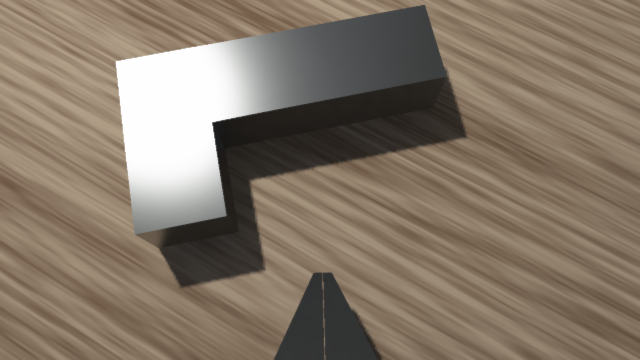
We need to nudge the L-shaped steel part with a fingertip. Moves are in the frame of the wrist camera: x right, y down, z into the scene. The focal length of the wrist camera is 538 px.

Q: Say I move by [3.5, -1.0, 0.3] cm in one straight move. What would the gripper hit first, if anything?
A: Nothing

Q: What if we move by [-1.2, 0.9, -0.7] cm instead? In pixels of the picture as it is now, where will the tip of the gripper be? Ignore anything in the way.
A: [278, 317]

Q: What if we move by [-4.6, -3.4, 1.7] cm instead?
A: [177, 159]

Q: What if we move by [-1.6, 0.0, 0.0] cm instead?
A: [268, 277]

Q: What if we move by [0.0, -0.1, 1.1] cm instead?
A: [322, 267]
